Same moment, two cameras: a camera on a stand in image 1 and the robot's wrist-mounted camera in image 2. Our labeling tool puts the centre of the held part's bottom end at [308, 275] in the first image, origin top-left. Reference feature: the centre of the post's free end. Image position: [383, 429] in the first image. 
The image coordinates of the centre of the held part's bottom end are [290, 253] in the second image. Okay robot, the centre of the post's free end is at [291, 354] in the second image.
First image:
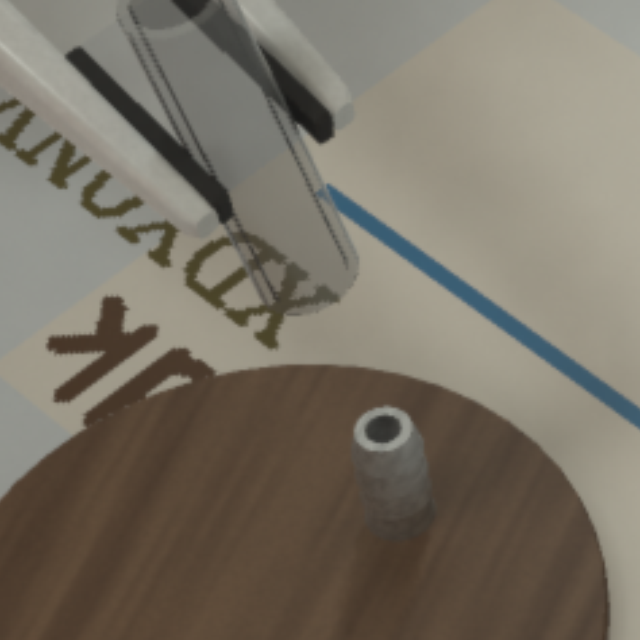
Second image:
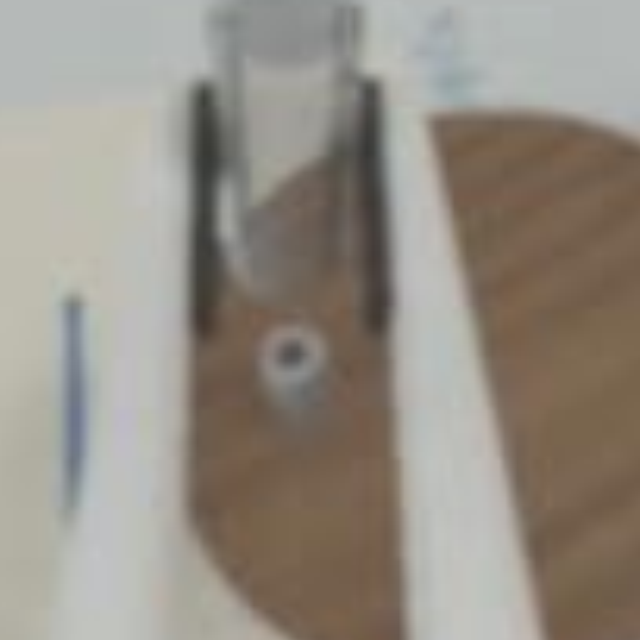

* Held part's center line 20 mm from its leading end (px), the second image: [288, 158]
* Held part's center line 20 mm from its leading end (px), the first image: [246, 148]
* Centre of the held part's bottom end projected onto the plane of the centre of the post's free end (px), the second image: [327, 367]
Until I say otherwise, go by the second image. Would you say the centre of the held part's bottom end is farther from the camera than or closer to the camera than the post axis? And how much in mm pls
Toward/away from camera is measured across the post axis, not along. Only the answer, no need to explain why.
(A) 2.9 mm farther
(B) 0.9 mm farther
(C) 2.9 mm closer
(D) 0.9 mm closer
C
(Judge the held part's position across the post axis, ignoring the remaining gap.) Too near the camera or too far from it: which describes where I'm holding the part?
Too near the camera.
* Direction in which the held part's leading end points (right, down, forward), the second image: [0.03, 0.57, 0.82]
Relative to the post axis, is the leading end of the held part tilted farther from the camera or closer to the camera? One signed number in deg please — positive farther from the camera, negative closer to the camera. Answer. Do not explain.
7
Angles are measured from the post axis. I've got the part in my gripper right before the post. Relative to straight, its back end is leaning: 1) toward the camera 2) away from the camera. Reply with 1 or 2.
1
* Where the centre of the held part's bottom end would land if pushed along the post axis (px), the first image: [344, 438]
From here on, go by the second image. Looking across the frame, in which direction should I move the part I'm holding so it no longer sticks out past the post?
To the left.
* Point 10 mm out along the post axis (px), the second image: [276, 314]
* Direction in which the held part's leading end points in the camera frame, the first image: [0.22, 0.65, 0.73]
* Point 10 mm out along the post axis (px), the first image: [370, 369]
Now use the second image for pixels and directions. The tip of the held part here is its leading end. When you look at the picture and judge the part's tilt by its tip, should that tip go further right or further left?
The tip should go further right.
